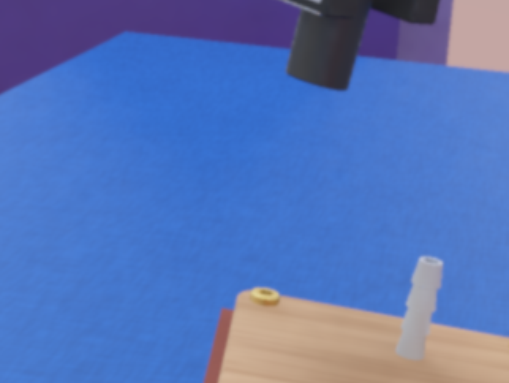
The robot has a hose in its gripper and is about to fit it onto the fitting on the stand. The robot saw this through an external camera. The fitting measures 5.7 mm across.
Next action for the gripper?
Tilt the hose's back end 4° to the left and 4° nearer to the camera, pivoting on its leading end. Move the hose 26.9 mm to the right and 2.5 mm further from the camera. Then guide it straight on.

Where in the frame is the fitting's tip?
(431, 261)

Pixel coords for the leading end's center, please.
(316, 81)

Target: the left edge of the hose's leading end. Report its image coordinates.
(285, 72)

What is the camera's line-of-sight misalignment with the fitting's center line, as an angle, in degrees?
73°

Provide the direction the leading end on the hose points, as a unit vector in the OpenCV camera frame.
[-0.27, 0.89, 0.37]

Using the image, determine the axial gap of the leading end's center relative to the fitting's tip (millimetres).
28.2 mm

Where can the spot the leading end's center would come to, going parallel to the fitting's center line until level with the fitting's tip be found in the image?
(288, 235)
